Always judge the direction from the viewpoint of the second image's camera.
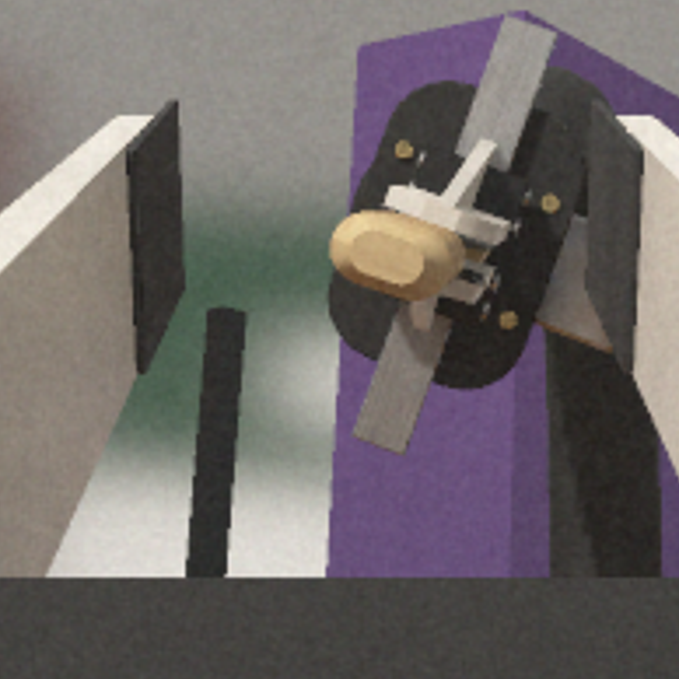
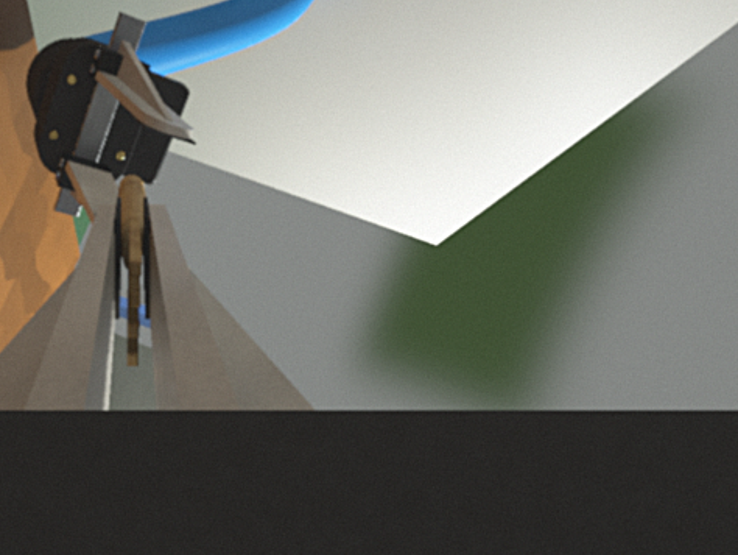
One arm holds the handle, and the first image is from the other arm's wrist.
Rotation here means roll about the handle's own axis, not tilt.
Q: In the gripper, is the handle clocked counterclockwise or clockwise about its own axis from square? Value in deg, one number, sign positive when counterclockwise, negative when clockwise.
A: -2
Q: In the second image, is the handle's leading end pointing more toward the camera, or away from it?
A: Away
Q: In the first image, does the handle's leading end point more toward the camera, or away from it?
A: Toward
